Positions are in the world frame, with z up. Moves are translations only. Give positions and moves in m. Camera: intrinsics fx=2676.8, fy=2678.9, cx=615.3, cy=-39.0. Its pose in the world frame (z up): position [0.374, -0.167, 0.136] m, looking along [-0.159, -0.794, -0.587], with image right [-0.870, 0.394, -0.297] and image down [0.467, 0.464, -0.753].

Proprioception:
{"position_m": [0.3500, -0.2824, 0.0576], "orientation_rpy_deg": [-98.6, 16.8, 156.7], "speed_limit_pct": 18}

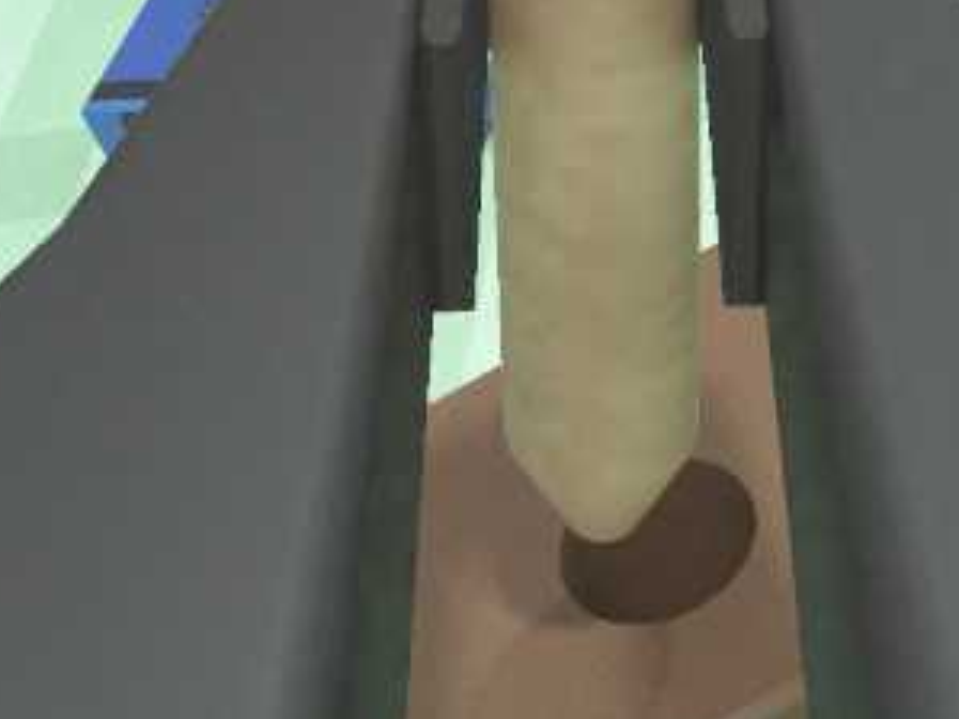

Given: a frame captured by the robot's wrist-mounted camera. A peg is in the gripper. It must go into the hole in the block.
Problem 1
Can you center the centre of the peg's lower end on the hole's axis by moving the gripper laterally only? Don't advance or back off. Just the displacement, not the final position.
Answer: [-0.0023, 0.0002, 0.0000]

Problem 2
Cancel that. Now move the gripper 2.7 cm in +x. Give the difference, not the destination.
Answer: [0.0270, 0.0000, 0.0000]
